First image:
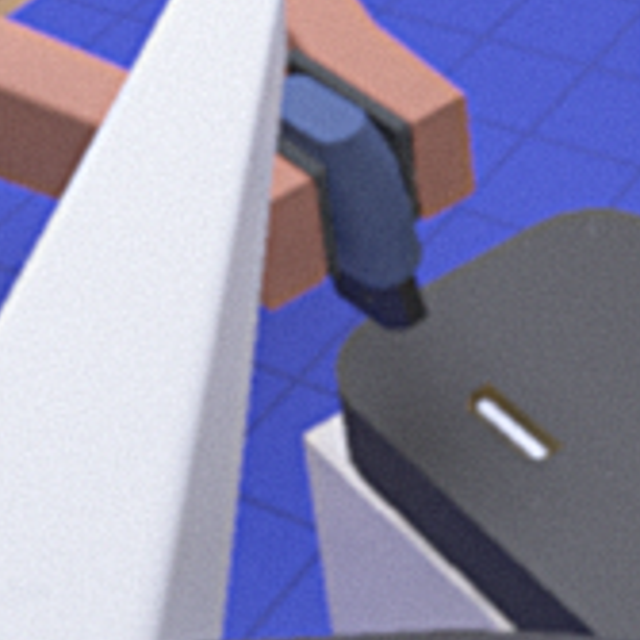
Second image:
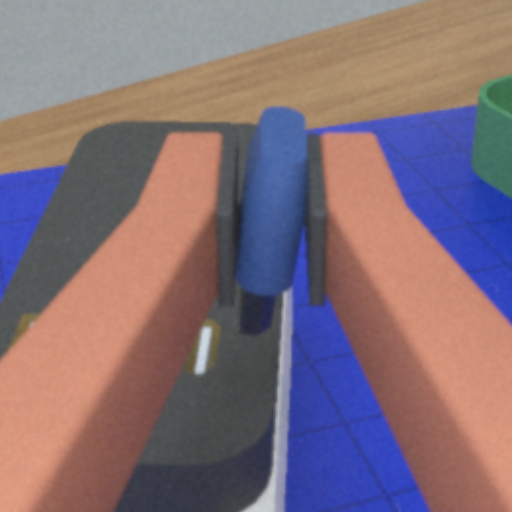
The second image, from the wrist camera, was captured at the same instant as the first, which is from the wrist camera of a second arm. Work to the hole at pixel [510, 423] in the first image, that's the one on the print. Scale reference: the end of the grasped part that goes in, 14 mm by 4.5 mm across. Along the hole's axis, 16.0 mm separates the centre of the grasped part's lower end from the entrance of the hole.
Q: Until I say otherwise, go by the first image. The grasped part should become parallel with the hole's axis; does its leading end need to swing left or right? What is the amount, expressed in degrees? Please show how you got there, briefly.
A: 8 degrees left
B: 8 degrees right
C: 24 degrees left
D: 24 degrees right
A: Leading end at (376, 302)
20 mm back along its center line: (331, 165)
If it were straight, that would be at (358, 157)
The difference has a component of 26.8 px left
At about 9.2 px/mm, that's 26.8 / 9.2 = 2.9 mm
Its top leans asin(2.9 / 20) = 8° that way, so its leading end points right
Final answer: A
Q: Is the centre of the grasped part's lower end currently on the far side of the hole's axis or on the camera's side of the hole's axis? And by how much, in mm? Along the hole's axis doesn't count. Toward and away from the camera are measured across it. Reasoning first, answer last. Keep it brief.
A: The first image: leading end at (376, 302), hole at (510, 423)
The second image: leading end at (255, 304), hole at (203, 345)
Let g be the gap along the axis, d the offset away from the first image's camera, and s the offset to the right in the first image
s ≈ -13.6 mm
In the first image it looks 14.4 mm out along the axis: 0.74 g + 0.67 d + 0.02 s = 14.4
In the second image it looks 5.3 mm out along the axis: 0.79 g - 0.47 d + 0.39 s = 5.3
Solving: g = 16.0 mm, d = 4.3 mm
Final answer: 4.3 mm to the far side
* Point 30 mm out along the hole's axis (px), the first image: (489, 210)
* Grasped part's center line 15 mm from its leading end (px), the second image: (269, 217)
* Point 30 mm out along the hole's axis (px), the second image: (196, 180)
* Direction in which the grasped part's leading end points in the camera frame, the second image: [-0.14, 0.84, 0.53]
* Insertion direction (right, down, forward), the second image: [0.00, 0.87, 0.49]
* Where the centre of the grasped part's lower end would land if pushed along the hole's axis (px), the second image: (256, 391)
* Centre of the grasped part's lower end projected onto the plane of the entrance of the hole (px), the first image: (390, 412)
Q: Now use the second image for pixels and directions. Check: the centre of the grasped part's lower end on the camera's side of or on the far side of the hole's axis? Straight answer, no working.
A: Camera's side
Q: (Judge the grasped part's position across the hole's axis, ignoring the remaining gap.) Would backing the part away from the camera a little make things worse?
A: No
